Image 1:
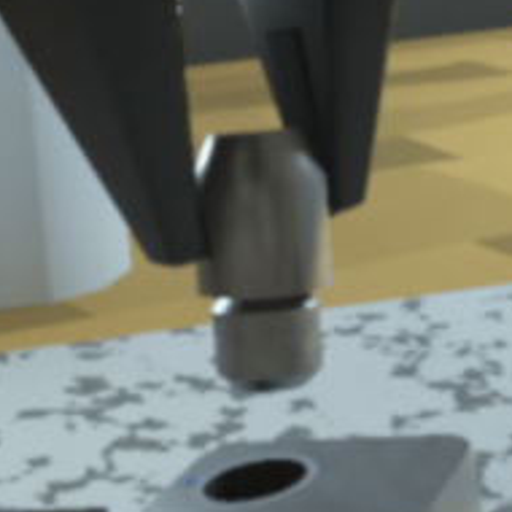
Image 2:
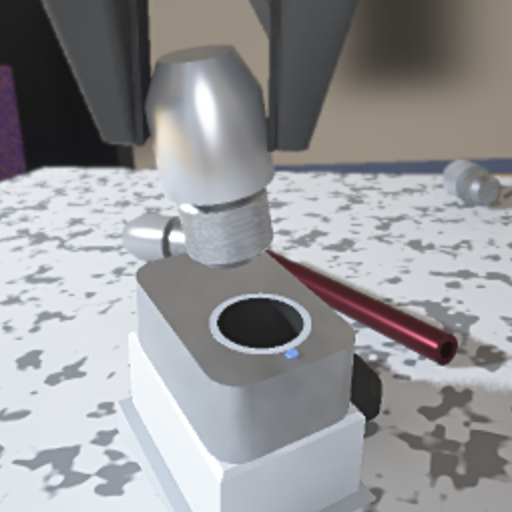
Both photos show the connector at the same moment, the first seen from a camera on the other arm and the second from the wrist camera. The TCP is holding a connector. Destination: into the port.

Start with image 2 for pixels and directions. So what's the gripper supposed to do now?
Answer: Tilt the connector's rear end 9° right, pivoting on its tip. Shift the connector 5.3 mm right and 1.6 mm to the near side. Then push it straight in.

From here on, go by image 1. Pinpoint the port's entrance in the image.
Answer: [255, 480]

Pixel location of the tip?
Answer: [271, 384]

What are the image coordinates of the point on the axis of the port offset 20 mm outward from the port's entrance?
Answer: [225, 351]

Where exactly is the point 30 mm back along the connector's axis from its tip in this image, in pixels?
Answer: [256, 174]

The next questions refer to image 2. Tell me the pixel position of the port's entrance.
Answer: [260, 321]

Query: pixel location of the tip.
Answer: [232, 252]

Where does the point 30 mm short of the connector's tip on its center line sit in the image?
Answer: [202, 90]

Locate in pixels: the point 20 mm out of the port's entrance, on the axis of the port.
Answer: [263, 223]

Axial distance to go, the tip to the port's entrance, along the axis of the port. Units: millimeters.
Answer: 13.3 mm

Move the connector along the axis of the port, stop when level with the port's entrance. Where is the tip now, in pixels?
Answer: [231, 316]

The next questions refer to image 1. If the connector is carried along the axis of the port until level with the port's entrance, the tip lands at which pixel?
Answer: [289, 468]
